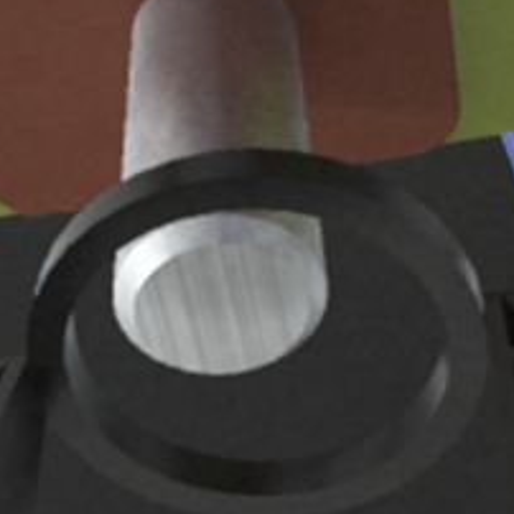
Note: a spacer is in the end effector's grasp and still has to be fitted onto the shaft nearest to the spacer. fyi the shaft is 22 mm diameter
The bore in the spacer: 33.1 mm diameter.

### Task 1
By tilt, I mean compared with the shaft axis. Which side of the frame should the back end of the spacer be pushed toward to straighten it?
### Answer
Right
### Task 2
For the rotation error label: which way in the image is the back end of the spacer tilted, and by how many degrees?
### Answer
Left, 5°
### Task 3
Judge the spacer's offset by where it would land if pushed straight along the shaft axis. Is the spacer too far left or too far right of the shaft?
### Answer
right
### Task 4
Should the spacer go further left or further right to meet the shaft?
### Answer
left
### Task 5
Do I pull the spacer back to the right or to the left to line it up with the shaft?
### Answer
left
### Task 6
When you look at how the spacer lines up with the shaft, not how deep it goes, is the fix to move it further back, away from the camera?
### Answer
Yes
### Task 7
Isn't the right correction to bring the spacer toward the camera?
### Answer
No
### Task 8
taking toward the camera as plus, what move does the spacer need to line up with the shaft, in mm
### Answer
-11.0 mm
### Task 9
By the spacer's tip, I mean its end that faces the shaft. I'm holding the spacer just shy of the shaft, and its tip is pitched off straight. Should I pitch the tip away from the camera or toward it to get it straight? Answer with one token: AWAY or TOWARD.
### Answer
TOWARD
